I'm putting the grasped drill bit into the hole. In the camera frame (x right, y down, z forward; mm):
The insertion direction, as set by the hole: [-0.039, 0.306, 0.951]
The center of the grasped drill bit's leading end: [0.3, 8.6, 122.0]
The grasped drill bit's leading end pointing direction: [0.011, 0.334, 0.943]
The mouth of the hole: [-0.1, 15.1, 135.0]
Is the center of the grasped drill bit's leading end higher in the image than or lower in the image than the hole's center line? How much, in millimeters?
2 mm higher

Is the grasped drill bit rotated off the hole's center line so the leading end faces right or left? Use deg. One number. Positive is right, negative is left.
3

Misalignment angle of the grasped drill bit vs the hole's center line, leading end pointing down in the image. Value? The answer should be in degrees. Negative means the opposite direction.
2

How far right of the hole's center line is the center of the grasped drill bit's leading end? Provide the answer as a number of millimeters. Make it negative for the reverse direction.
0
